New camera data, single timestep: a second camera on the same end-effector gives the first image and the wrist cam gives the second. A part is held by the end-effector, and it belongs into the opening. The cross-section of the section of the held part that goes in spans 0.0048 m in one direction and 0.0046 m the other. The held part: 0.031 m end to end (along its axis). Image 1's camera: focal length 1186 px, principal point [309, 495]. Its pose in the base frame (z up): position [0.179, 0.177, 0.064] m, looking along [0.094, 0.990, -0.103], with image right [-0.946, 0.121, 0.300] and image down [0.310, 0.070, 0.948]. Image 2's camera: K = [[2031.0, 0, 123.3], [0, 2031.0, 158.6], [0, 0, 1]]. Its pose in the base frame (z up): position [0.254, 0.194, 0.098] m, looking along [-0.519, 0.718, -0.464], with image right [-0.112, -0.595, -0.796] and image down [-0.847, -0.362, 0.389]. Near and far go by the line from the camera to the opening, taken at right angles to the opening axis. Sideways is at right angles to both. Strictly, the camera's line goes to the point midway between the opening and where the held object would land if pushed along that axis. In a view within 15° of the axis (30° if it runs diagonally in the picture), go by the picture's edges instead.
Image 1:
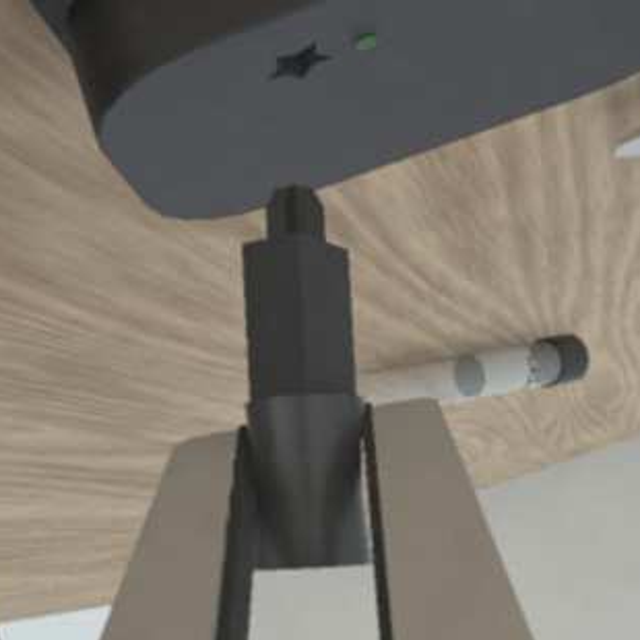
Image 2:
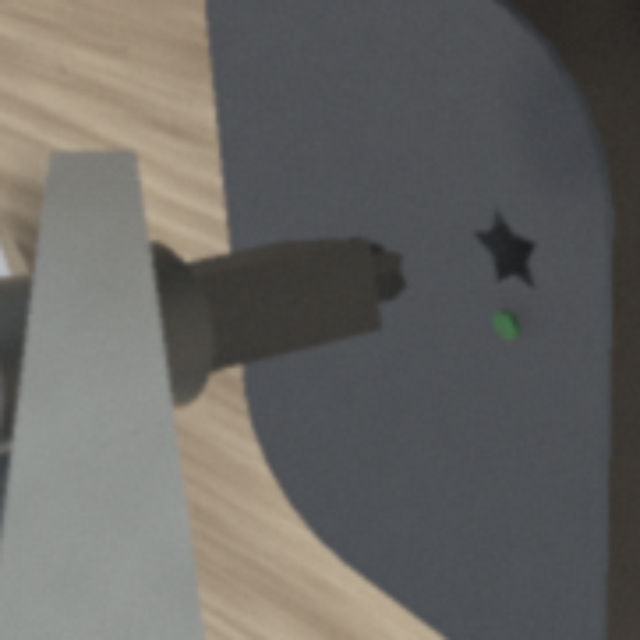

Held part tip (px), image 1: [293, 189]
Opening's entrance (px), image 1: [298, 63]
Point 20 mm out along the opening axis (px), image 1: [372, 287]
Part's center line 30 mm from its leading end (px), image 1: [312, 553]
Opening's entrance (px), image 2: [507, 251]
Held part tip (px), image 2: [391, 270]
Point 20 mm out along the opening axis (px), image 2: [272, 388]
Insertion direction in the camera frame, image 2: [0.80, -0.39, 0.46]
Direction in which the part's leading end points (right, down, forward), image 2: [0.82, -0.14, 0.55]
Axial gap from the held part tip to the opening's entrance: 1.01 cm
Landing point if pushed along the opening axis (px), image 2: [507, 204]
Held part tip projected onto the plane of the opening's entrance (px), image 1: [257, 78]

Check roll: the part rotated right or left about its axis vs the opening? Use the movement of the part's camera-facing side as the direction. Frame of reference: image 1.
Left

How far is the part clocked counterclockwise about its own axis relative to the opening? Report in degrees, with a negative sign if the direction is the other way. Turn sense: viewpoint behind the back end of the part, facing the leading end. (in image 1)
25

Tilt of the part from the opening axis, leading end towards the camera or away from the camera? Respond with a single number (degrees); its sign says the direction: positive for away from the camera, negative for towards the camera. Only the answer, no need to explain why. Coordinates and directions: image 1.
-3

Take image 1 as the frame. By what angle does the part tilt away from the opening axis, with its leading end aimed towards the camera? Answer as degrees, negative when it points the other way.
3

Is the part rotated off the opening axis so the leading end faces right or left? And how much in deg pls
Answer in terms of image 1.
Right, 15°

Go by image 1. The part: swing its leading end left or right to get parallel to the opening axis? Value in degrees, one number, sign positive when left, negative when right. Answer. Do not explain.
15

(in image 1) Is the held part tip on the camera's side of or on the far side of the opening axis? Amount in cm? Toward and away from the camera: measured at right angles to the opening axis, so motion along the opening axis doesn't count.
0.00 cm
